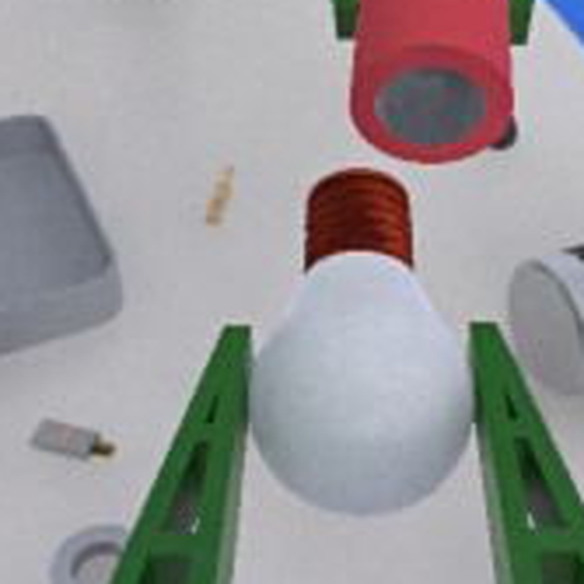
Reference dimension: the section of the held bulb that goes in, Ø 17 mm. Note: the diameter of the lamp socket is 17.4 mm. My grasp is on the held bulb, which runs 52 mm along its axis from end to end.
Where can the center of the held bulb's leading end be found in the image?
x=358, y=200
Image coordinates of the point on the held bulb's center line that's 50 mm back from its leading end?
x=362, y=496
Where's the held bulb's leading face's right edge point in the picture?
x=406, y=200
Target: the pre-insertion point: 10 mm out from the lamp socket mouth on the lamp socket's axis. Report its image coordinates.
x=429, y=153
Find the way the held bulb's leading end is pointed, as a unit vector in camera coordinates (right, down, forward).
[0.00, -0.77, 0.64]
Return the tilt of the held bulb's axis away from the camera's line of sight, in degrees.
49 degrees
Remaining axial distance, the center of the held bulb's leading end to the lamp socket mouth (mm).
11 mm
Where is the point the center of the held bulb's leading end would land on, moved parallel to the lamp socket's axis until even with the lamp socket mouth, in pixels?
x=362, y=150
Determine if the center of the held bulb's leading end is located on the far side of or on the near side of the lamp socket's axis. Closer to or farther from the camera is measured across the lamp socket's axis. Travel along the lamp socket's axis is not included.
Far side
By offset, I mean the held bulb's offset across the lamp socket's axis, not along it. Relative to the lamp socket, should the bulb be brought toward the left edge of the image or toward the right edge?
It should be brought toward the right edge.
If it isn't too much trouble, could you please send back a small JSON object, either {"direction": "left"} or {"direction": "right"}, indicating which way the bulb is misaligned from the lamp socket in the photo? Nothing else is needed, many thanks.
{"direction": "left"}
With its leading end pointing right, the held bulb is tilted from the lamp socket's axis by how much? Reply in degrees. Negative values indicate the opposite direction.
-4
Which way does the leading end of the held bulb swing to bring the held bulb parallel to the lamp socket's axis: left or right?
Right
